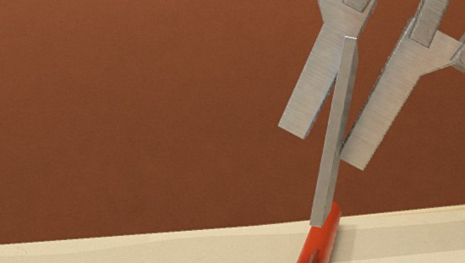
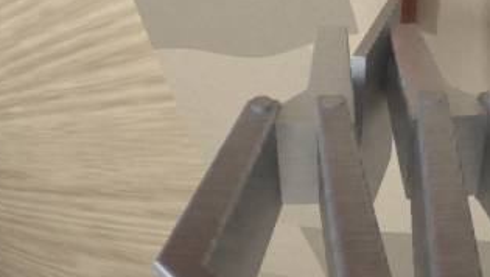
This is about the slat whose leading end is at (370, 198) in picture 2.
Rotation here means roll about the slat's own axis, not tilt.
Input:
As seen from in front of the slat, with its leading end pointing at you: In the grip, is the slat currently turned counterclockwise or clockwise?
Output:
Counterclockwise
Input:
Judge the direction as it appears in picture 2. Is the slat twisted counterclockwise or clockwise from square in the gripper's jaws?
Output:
Clockwise
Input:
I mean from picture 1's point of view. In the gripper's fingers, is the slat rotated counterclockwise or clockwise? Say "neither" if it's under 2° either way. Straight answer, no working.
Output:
Counterclockwise
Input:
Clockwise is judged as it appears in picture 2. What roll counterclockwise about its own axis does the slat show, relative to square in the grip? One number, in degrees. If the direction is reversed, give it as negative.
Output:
-17
